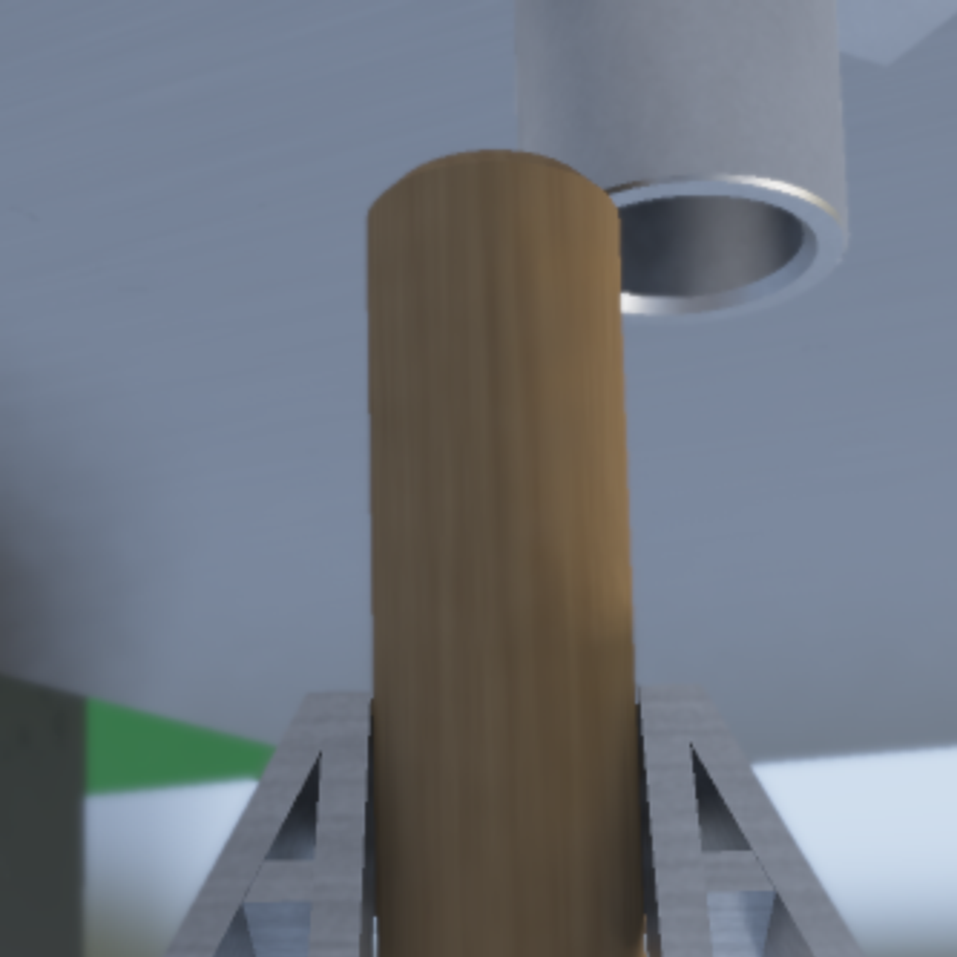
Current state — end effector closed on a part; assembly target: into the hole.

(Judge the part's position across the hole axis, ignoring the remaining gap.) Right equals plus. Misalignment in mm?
-15.6 mm
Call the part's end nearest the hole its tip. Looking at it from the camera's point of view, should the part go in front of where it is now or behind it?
behind
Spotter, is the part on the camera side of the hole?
Yes
